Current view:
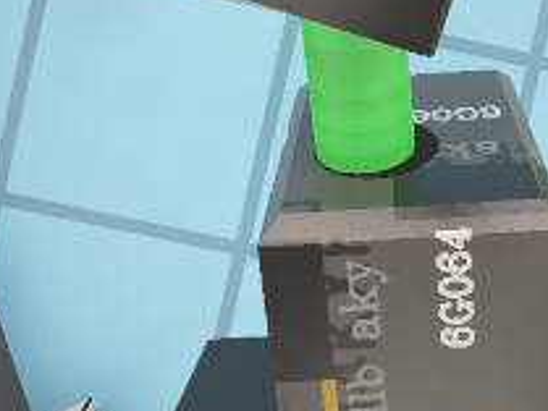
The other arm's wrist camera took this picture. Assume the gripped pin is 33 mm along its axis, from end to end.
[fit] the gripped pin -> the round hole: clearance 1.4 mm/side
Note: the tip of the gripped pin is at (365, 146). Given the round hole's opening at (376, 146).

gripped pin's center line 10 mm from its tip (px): (356, 51)

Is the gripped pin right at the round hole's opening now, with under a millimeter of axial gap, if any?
yes
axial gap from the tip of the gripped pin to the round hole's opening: 0.4 mm
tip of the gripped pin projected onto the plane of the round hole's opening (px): (365, 150)
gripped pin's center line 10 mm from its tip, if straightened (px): (358, 49)

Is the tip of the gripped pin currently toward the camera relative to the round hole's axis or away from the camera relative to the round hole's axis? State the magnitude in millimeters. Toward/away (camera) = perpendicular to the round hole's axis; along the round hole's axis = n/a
0.5 mm toward
